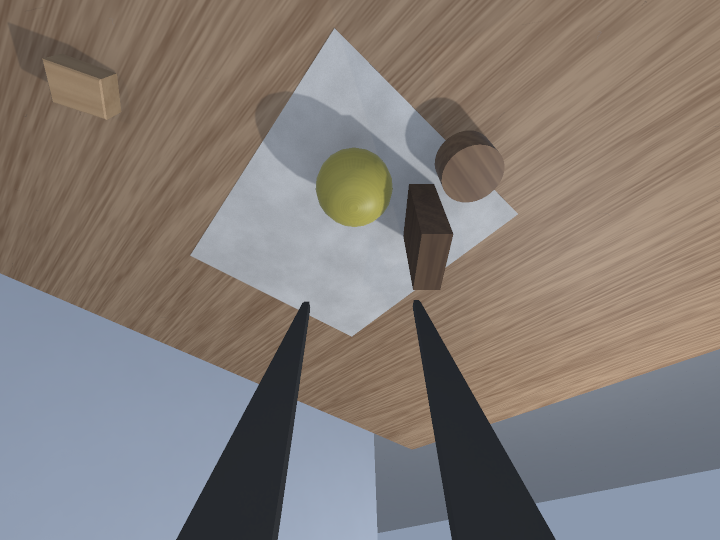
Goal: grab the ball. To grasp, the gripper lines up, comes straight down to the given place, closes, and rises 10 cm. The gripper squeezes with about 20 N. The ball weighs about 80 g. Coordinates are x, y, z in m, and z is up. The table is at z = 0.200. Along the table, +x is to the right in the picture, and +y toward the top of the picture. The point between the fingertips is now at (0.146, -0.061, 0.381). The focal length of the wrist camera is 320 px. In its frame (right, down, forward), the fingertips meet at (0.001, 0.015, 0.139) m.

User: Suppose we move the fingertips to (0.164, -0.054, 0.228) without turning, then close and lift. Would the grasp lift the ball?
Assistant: No

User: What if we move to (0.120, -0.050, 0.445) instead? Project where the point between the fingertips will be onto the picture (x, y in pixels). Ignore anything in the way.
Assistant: (265, 457)

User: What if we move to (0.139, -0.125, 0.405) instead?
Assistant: (348, 422)

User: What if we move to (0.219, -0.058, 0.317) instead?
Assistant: (484, 217)

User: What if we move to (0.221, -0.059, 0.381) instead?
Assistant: (533, 299)

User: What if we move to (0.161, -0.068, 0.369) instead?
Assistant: (392, 294)

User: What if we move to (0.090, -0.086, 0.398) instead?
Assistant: (235, 369)

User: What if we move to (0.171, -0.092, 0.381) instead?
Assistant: (411, 345)
